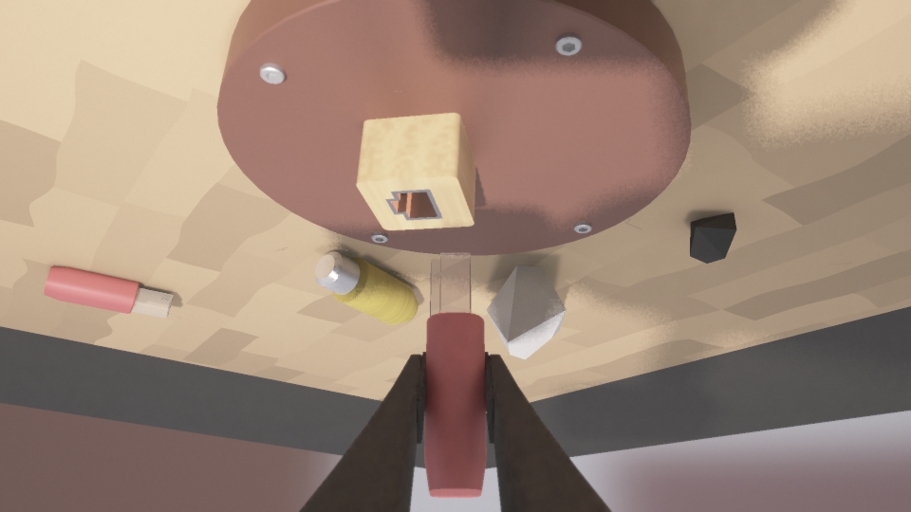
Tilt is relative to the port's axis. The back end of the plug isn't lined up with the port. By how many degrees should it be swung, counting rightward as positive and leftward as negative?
-3°
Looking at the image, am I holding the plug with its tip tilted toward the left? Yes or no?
Yes
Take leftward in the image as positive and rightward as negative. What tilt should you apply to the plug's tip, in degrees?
-3°
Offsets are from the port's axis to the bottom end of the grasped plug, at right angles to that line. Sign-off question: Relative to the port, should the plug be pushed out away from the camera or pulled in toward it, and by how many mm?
Out away from the camera, 3.0 mm
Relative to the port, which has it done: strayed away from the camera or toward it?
toward
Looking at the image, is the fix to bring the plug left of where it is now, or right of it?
The fix is to bring it left.
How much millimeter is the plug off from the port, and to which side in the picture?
9.6 mm to the right
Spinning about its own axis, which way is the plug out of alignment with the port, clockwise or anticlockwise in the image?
It's out clockwise.
